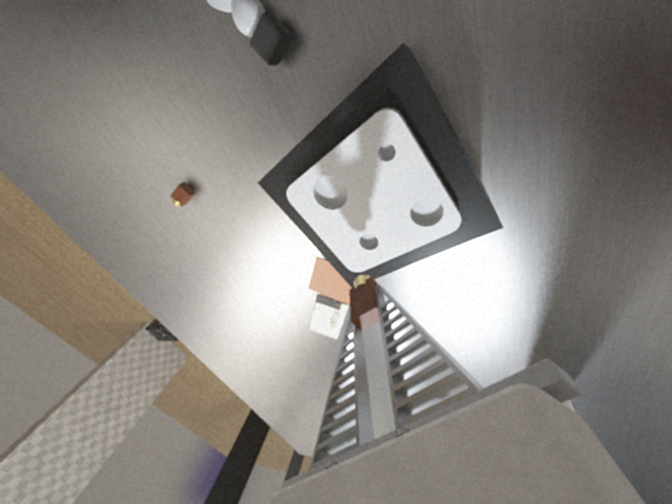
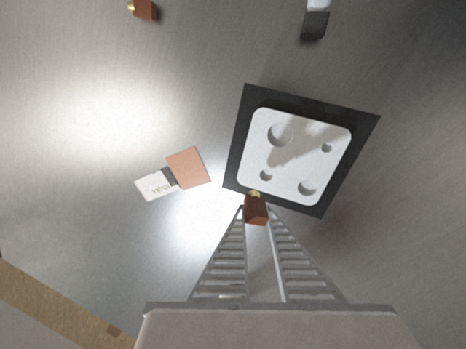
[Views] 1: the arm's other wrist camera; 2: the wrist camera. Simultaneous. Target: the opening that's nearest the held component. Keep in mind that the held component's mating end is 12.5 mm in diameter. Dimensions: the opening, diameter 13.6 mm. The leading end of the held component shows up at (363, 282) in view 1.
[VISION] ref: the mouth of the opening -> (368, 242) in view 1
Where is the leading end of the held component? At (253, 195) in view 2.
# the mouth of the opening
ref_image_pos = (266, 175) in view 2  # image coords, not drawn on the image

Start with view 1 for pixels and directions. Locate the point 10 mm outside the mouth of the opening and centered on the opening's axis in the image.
(366, 250)

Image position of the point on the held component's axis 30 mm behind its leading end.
(368, 317)

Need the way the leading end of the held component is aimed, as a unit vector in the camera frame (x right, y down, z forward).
[0.01, -0.55, 0.84]

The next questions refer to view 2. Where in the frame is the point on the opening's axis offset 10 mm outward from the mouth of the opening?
(265, 179)

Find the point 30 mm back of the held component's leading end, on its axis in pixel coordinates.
(256, 219)

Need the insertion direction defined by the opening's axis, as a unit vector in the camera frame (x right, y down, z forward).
[0.23, -0.39, 0.89]

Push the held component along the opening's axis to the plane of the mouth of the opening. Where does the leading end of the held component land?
(256, 183)

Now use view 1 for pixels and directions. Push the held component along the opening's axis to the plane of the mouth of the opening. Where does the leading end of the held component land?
(370, 258)

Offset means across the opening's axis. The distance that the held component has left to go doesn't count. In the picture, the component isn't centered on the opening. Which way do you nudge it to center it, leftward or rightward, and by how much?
Leftward, 4.1 mm

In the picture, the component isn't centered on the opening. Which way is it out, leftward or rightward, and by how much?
Rightward, 4.1 mm

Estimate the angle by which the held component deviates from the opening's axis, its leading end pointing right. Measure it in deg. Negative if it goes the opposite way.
-14

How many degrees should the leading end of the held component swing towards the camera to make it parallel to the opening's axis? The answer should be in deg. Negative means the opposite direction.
6

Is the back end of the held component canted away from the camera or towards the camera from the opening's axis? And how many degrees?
Towards, 6°

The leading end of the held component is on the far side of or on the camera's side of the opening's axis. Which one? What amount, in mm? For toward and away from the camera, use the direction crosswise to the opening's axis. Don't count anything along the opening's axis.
Far side, 13.2 mm
